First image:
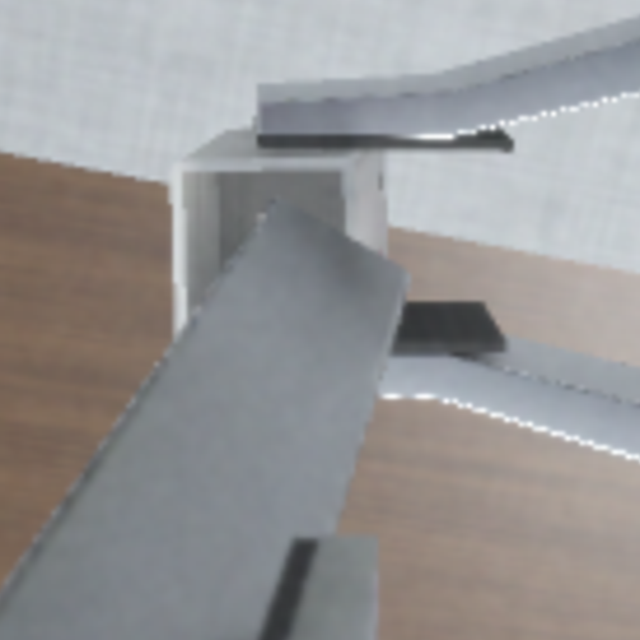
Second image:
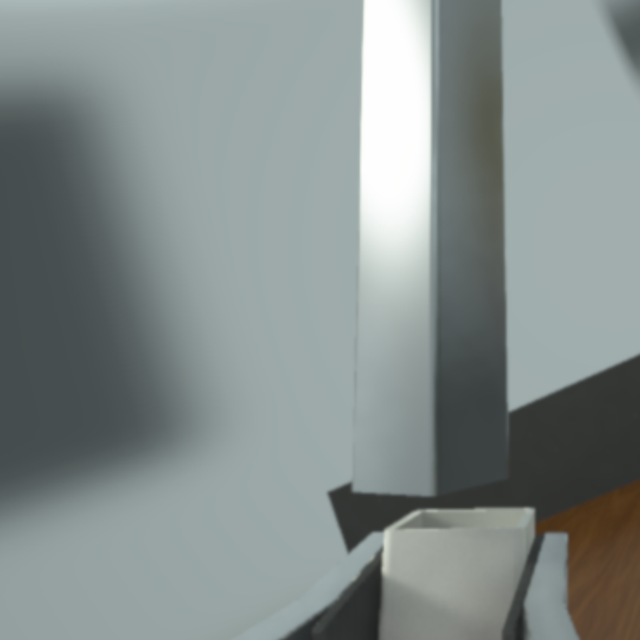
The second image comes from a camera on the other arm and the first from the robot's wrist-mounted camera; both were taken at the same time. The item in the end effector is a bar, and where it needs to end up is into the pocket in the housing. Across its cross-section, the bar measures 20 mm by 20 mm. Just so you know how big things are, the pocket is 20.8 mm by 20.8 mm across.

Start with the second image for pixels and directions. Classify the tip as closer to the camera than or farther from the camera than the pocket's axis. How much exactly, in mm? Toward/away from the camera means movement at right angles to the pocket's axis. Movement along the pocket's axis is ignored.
Closer, 5.1 mm

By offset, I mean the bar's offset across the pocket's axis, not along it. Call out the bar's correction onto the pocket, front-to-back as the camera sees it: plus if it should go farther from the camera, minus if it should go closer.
+5.1 mm

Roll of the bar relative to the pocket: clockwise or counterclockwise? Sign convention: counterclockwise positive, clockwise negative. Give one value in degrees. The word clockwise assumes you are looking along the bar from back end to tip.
-32

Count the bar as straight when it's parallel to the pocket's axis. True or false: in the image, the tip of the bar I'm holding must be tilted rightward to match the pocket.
False

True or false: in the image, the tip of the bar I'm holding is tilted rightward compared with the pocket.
True

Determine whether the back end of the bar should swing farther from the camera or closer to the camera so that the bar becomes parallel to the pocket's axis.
Farther

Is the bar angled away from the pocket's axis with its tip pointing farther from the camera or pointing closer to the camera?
Farther
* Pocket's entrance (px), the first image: (265, 251)
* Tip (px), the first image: (305, 303)
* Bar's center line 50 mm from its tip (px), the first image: (235, 444)
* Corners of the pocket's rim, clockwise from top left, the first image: (182, 171), (343, 168), (348, 332), (187, 334)
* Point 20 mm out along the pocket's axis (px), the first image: (231, 287)
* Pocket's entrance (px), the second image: (466, 518)
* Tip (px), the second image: (433, 484)
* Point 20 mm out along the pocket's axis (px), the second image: (470, 407)
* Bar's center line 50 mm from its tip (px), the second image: (434, 210)
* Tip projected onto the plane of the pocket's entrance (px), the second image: (431, 524)
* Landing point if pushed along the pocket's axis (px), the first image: (314, 290)
